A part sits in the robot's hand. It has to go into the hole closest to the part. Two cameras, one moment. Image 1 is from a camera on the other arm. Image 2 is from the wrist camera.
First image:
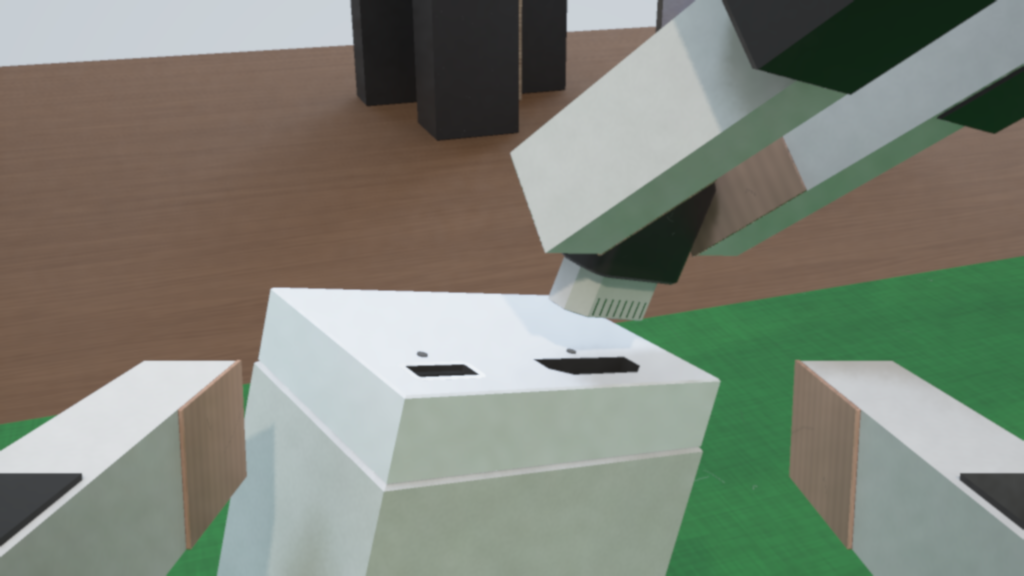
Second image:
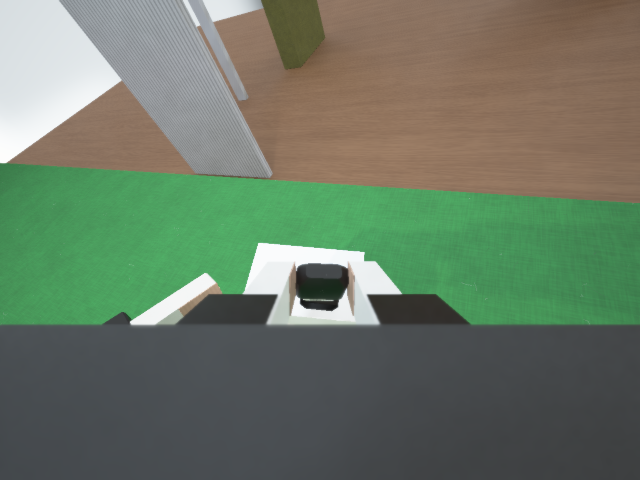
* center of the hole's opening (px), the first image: (593, 365)
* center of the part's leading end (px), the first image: (601, 311)
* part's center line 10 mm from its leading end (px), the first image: (621, 262)
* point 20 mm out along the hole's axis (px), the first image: (619, 266)
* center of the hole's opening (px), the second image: (318, 303)
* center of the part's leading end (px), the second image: (318, 294)
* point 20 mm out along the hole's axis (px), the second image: (319, 289)
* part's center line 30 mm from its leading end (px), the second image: (323, 274)
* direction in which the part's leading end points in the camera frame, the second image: [-0.08, 0.51, 0.86]
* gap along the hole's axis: 11 mm
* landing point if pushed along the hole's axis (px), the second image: (318, 302)
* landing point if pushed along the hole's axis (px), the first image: (587, 363)

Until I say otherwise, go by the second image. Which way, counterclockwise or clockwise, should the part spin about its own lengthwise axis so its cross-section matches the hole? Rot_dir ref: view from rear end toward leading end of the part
clockwise

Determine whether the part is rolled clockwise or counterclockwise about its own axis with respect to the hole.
counterclockwise

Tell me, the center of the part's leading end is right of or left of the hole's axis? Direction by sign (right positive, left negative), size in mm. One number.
0

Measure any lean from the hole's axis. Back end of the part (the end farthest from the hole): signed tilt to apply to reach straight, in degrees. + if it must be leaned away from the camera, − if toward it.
6°

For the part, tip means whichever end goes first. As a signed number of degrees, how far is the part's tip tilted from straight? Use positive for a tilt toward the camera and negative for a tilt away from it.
-6°

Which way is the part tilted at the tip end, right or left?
Left

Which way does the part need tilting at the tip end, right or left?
Right

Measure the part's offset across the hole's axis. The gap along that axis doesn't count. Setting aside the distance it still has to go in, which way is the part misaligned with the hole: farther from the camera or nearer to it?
Farther

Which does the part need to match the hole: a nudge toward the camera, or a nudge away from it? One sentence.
It needs a nudge toward the camera.

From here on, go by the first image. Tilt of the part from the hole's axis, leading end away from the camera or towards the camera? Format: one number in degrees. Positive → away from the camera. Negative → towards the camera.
0
